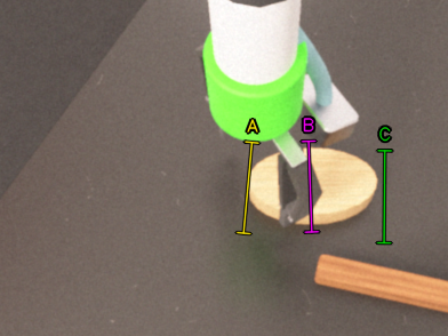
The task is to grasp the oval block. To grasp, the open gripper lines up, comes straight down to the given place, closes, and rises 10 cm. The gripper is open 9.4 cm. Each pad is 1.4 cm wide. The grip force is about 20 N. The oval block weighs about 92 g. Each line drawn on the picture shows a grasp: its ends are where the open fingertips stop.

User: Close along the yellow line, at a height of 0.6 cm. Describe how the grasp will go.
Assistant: It slips out as the fingers close.
